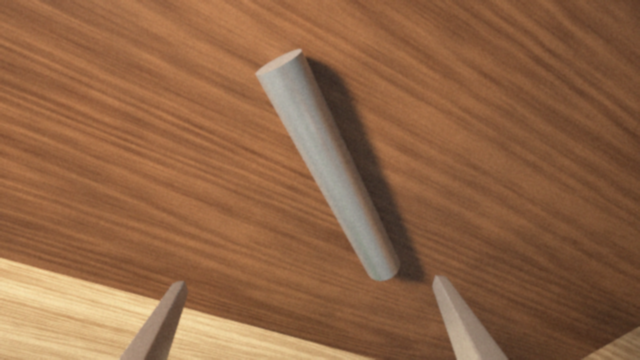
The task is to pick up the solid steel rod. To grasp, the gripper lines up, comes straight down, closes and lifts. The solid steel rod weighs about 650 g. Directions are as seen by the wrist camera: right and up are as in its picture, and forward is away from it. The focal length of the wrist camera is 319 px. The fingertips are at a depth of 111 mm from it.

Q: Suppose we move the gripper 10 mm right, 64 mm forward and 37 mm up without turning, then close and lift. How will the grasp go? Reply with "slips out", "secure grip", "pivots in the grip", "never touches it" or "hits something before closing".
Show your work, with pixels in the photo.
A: Open fingertips: [254, 178] and [410, 176]
Their height above the table: 29 mm
Way in: clear.
Between the pads: nothing. They close 4 mm short of it.
Answer: never touches it

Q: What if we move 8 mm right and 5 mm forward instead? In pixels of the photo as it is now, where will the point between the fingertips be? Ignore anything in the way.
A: [333, 279]

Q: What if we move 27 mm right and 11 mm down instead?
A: [390, 315]

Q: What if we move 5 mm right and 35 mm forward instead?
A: [324, 258]

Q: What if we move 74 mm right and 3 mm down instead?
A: [525, 291]
